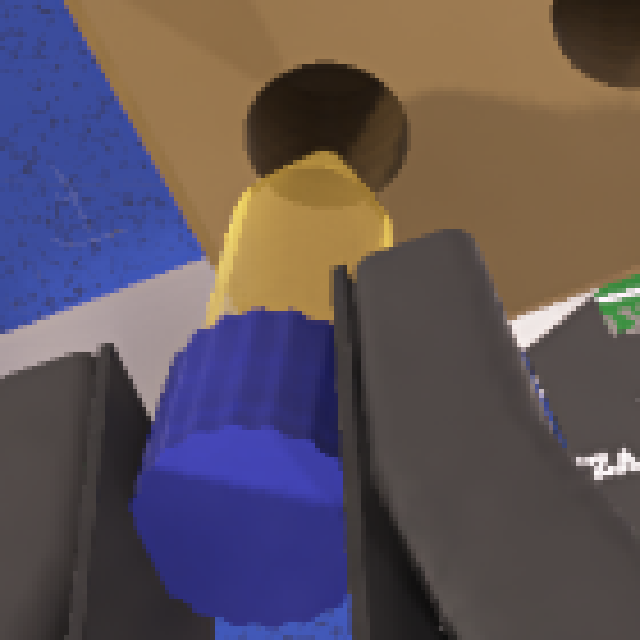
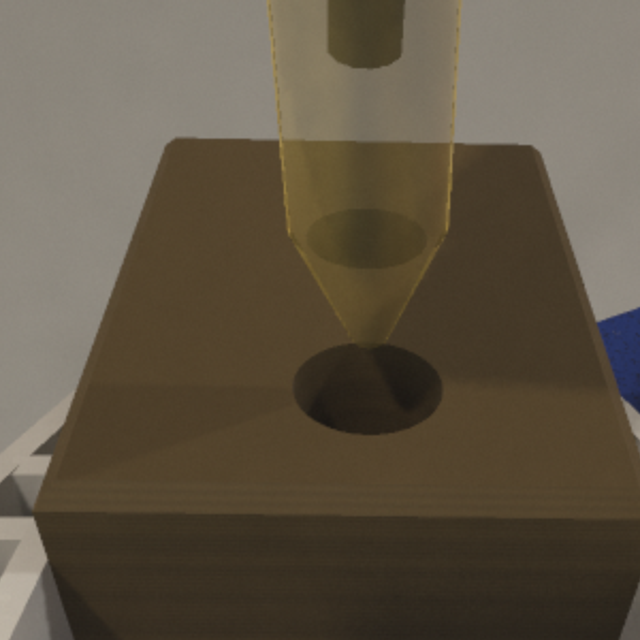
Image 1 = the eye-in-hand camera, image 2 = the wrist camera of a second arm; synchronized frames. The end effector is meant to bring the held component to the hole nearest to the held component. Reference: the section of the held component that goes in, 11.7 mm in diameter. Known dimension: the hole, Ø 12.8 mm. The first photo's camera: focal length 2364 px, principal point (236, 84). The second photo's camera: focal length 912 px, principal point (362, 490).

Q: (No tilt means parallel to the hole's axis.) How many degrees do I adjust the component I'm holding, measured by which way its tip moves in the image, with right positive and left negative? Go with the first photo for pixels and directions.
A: -5°
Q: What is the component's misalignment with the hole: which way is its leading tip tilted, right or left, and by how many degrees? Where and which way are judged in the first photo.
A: Right, 5 degrees
